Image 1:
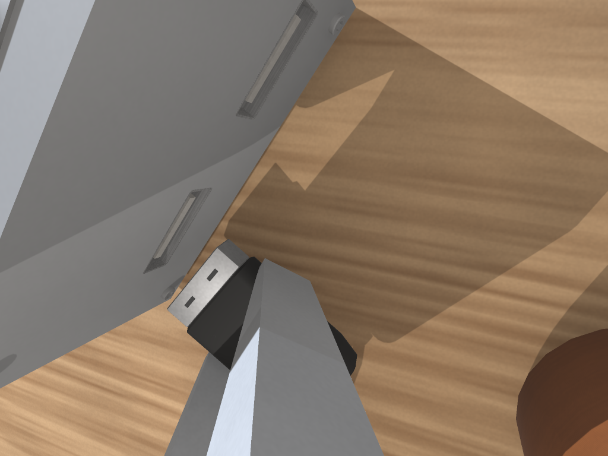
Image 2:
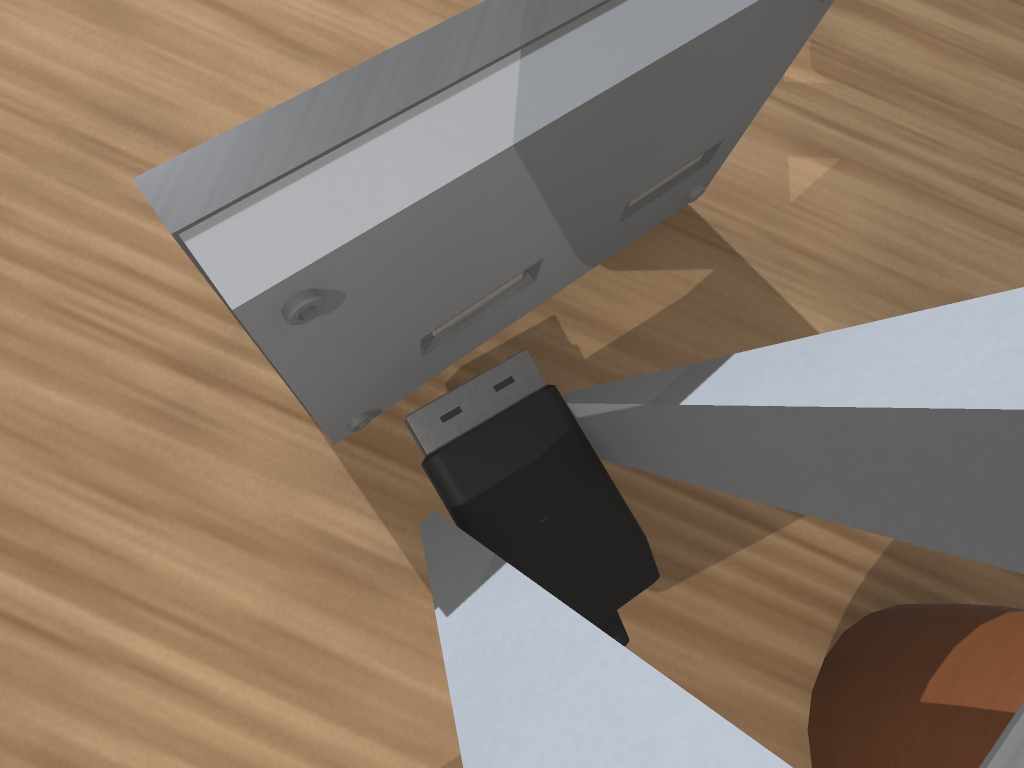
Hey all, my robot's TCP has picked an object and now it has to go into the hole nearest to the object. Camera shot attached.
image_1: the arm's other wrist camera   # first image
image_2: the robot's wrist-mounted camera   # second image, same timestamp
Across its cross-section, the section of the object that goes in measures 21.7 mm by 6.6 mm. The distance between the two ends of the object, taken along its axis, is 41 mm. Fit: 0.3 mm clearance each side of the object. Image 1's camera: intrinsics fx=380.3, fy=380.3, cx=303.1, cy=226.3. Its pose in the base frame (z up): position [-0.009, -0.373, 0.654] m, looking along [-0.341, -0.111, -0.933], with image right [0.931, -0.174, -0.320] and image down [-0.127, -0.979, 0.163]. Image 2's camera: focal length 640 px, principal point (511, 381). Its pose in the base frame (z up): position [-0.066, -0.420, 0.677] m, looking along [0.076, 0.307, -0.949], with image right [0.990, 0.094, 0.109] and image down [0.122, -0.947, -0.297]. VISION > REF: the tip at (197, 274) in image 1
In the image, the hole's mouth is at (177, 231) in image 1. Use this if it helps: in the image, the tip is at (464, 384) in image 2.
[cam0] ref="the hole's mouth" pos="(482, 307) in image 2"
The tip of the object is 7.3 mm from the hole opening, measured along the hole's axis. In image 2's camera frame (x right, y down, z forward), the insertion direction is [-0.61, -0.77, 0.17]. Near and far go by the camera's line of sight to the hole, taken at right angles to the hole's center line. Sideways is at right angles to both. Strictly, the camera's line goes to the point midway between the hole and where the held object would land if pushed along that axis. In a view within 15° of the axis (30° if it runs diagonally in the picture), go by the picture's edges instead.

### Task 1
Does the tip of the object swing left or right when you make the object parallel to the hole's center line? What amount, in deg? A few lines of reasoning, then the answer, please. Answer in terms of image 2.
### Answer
Tip at (464, 384)
30 mm back along its center line: (562, 549)
If it were straight, that would be at (583, 538)
The difference has a component of 24.9 px left
At about 6.52 px/mm, that's 24.9 / 6.52 = 3.8 mm
Its rear end leans asin(3.8 / 30) = 7° that way, so its tip points right
Answer: 7 degrees left

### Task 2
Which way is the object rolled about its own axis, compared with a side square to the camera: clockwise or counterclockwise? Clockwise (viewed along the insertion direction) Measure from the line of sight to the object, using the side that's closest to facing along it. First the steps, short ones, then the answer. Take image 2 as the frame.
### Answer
Across its tip, its midline runs from (404, 418) to (521, 352)
Square to the camera, that would run from (405, 419) to (523, 350)
So it's rolled about 11° clockwise
Answer: clockwise

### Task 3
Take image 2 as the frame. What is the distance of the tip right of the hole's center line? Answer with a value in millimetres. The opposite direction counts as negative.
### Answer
-9.7

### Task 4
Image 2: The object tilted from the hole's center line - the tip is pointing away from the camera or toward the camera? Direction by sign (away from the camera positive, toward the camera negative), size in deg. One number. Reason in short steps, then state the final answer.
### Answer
If it were straight, the object would be seen about 78° from end-on
It's seen about 85° from end-on
Its rear end leans 85 - 78 = 7° away from the camera, so its tip points toward the camera
Answer: -7

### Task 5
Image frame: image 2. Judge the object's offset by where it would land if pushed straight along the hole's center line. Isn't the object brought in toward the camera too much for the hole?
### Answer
No

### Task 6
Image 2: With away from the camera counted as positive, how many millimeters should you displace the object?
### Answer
-2.9 mm
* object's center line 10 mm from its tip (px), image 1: (228, 301)
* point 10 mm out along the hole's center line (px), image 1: (210, 260)
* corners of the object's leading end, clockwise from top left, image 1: (216, 246), (228, 238), (180, 297), (166, 309)
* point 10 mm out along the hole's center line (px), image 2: (521, 356)
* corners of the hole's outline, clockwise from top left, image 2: (422, 337), (541, 259), (534, 280), (423, 354)
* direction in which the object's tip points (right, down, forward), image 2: [-0.51, -0.86, 0.06]
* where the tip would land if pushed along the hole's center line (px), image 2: (437, 349)
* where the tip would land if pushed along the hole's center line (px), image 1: (175, 254)

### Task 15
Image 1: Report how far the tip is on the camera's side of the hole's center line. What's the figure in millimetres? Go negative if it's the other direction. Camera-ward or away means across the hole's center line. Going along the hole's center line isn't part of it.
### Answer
-9.2

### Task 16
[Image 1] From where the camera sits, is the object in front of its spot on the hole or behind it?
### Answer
behind
